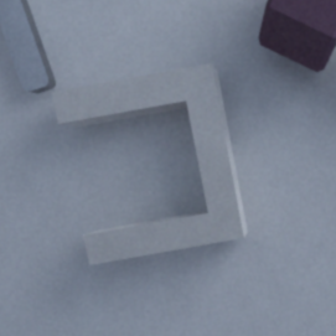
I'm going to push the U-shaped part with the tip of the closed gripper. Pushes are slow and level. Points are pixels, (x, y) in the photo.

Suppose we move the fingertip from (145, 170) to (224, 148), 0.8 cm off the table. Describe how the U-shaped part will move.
It slides along with almost no turn.

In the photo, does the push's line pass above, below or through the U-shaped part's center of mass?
Through it

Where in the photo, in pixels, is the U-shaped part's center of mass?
(170, 163)

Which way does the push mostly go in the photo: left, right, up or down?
right
